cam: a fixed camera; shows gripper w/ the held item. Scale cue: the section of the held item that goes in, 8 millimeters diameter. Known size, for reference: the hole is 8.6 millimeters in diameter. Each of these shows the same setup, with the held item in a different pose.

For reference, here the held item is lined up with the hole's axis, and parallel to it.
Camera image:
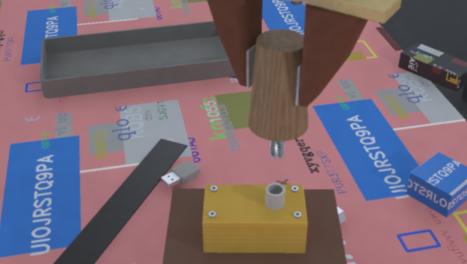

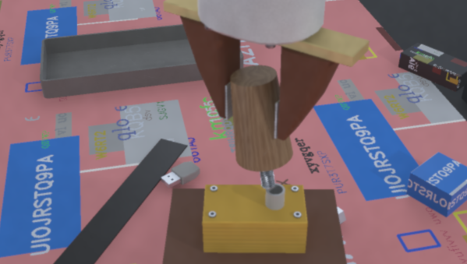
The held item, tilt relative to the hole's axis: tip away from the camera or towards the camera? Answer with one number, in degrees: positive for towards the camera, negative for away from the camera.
+4.1

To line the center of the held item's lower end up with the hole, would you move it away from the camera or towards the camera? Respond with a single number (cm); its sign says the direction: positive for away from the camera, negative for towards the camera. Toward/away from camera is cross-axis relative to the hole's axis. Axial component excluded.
-0.1

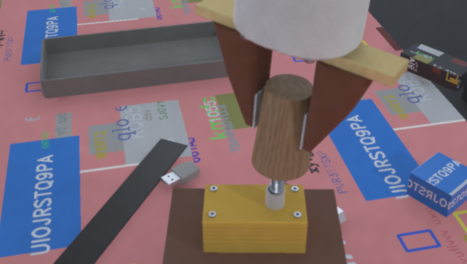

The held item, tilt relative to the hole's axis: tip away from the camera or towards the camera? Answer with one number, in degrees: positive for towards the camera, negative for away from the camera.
-2.0

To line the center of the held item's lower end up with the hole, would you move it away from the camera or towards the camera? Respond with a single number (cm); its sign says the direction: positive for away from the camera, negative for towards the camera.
+0.1

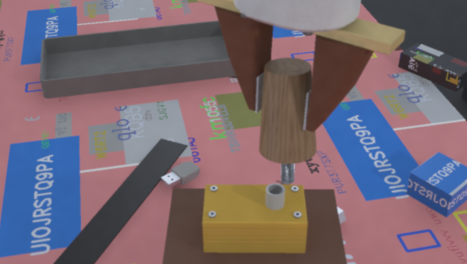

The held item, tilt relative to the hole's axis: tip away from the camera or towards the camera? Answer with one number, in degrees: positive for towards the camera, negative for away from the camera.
+7.1

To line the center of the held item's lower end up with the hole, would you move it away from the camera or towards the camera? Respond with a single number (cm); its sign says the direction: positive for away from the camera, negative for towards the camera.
-0.2
